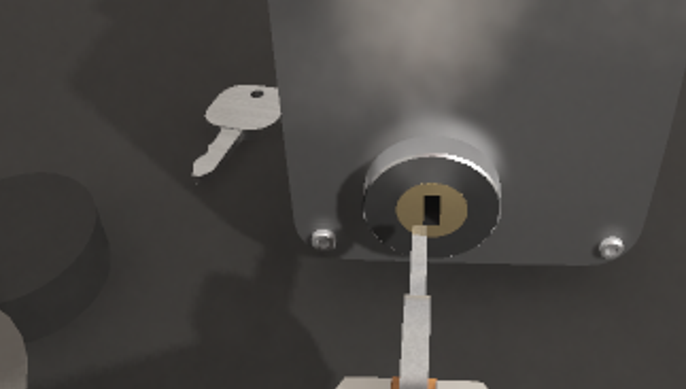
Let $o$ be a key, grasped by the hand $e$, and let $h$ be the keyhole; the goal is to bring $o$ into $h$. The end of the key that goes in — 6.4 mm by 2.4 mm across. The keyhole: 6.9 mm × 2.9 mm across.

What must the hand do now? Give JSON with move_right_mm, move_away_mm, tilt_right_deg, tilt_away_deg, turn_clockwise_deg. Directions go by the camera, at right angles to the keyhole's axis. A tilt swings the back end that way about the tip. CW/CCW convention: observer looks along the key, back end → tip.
{"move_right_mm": 2.0, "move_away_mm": 0.4, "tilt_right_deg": 0, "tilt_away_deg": 0, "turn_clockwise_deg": 0}
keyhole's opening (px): (431, 210)
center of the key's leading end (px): (419, 229)
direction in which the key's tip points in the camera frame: [0.10, -0.63, 0.77]
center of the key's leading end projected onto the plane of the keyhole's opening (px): (420, 208)
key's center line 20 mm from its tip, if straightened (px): (416, 321)
